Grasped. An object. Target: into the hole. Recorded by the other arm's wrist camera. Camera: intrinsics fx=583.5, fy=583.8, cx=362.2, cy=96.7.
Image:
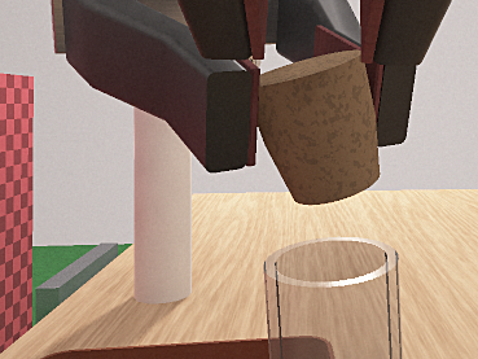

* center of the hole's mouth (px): [331, 259]
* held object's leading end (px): [336, 184]
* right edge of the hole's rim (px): [387, 255]
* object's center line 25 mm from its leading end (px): [306, 79]
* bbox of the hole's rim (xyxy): [275, 240, 387, 281]
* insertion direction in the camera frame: [0.05, 0.99, 0.09]
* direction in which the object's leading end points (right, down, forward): [0.26, 0.95, 0.20]
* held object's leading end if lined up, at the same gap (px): [327, 185]
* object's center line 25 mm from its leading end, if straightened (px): [330, 73]
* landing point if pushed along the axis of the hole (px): [340, 258]

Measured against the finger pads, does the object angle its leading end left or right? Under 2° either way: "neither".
right

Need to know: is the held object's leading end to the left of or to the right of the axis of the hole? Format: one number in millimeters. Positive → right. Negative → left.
2.1

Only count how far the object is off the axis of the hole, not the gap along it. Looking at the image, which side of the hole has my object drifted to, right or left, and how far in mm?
Right, 2.1 mm

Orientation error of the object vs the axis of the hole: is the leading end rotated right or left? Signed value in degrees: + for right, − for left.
12

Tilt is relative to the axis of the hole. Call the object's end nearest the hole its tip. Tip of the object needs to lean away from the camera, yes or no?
No

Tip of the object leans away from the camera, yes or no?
Yes
